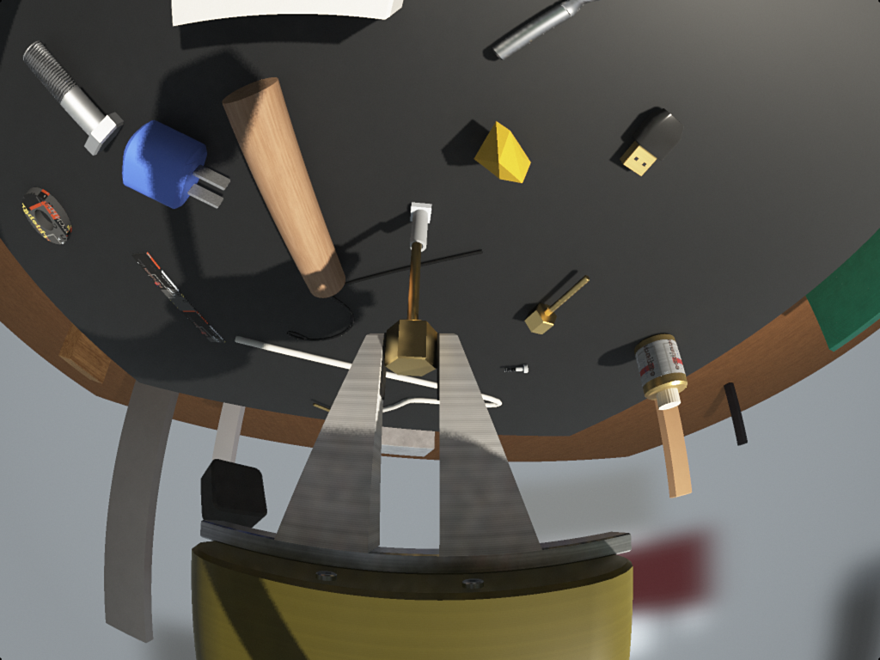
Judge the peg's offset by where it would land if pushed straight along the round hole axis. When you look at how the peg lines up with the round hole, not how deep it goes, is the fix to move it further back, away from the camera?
Yes
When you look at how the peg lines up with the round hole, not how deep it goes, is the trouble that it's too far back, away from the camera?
No
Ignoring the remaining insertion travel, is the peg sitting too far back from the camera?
No.
